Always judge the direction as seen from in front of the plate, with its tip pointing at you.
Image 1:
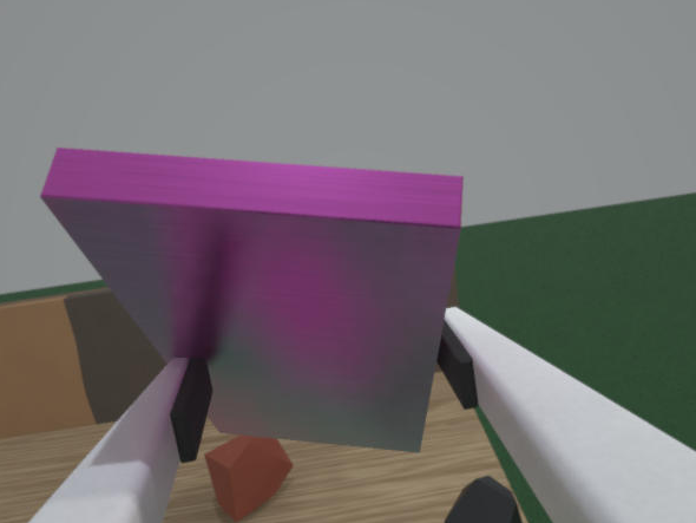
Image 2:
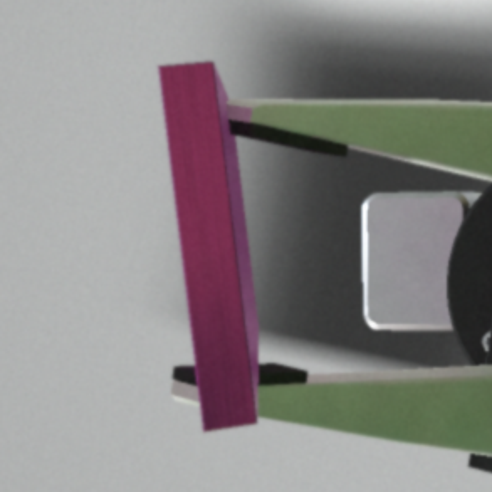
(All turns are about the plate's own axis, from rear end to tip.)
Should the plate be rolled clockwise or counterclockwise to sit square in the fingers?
Clockwise
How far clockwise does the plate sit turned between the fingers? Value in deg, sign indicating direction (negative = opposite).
-16
